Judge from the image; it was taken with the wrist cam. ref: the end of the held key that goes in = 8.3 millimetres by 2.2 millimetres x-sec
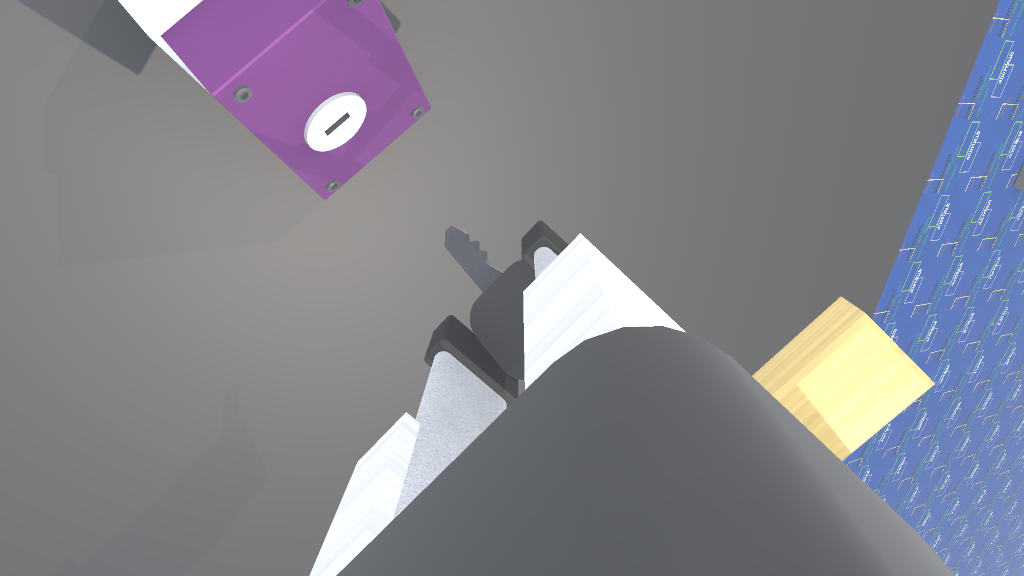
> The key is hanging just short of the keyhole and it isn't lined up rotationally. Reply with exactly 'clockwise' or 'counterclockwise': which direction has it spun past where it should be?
counterclockwise
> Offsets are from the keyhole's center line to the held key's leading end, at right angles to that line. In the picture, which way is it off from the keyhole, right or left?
right
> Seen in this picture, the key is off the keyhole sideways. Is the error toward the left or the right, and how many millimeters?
Toward the right, 3.5 mm
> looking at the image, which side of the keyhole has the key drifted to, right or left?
right
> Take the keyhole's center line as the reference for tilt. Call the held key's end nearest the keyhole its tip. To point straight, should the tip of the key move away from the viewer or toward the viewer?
toward
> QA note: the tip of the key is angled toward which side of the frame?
Right
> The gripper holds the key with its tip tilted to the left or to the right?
The tip is tilted to the right.
